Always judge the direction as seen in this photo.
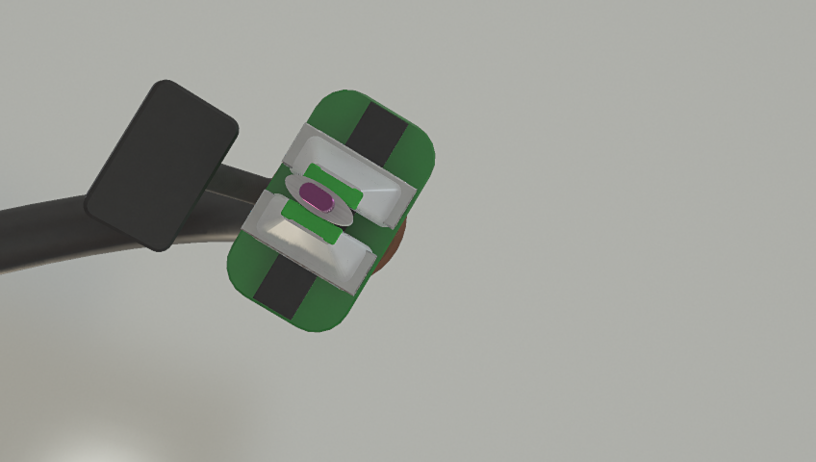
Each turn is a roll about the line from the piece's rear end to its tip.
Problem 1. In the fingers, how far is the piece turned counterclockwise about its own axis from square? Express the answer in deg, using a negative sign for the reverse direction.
-3
